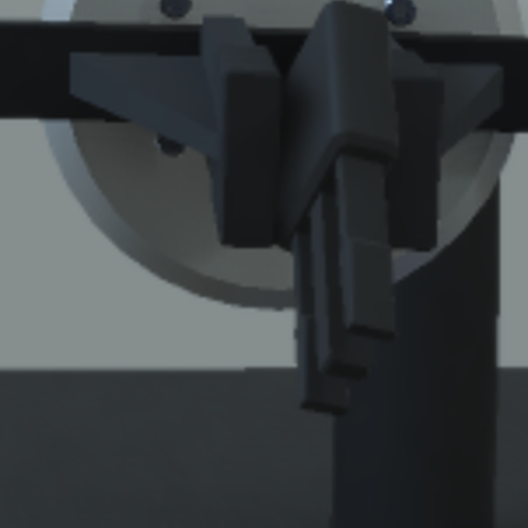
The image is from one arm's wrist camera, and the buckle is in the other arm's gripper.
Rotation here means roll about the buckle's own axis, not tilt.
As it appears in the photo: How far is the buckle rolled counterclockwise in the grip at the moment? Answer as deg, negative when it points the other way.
-17
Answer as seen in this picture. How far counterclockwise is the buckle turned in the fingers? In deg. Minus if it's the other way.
-17
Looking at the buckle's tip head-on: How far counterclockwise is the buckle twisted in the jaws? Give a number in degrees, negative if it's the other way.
-17
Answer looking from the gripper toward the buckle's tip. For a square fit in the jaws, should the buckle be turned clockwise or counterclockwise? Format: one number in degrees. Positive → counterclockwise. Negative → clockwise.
-17
